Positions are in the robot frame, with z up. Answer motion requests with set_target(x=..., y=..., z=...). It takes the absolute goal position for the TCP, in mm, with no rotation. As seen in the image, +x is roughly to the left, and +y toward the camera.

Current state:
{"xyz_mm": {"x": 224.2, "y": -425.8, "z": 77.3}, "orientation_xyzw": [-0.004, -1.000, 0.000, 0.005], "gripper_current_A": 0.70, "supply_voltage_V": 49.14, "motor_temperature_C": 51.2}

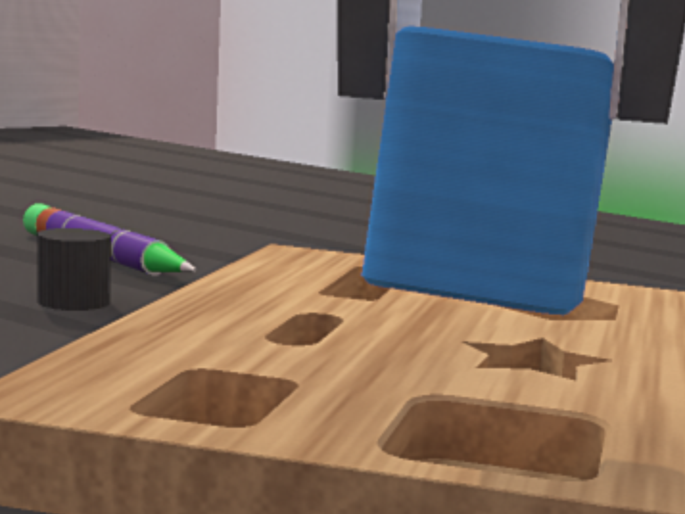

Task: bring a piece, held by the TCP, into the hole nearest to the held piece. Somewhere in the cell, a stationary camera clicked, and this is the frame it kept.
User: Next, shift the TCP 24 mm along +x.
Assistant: set_target(x=248.2, y=-425.8, z=77.3)
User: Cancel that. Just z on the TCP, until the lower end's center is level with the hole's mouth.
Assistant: set_target(x=224.2, y=-425.8, z=51.2)
